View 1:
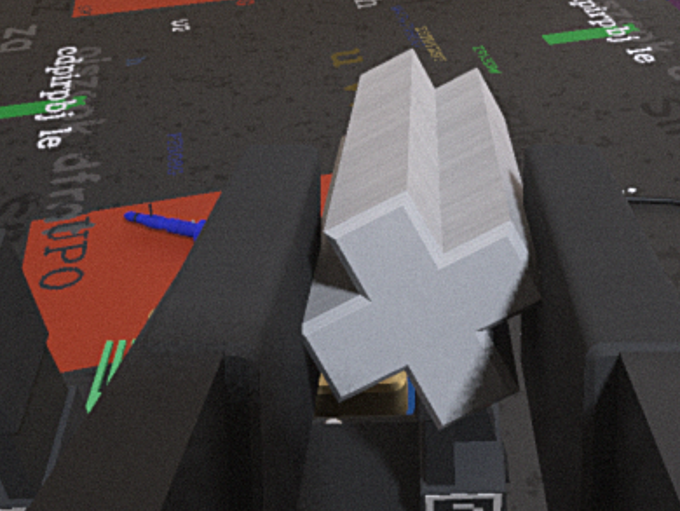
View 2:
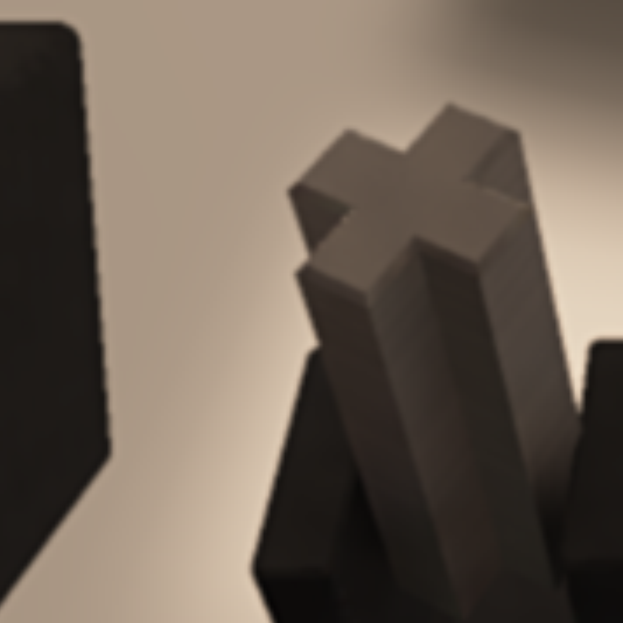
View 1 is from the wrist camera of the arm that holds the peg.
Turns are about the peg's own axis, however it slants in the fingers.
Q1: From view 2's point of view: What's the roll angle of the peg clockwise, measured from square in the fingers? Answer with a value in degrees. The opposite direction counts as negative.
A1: 28
